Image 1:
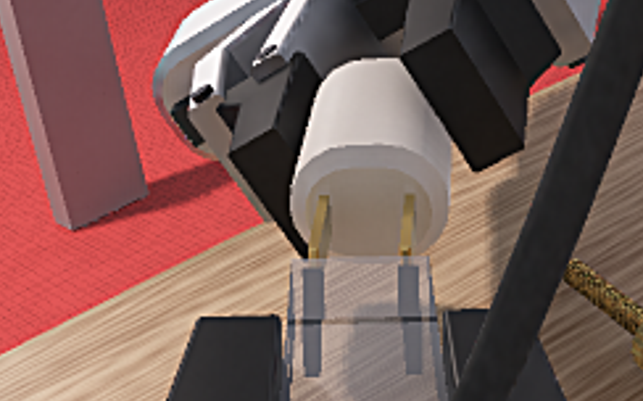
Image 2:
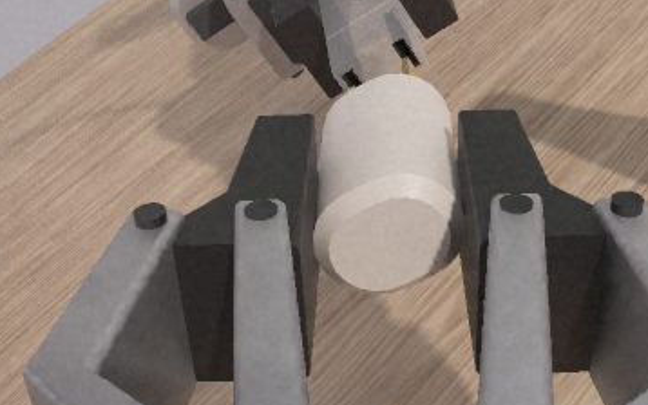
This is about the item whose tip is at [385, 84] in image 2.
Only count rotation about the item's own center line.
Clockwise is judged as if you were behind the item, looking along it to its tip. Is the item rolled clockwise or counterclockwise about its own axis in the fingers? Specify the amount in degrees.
29 degrees counterclockwise
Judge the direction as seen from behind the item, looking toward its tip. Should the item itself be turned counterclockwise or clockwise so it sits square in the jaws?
Clockwise
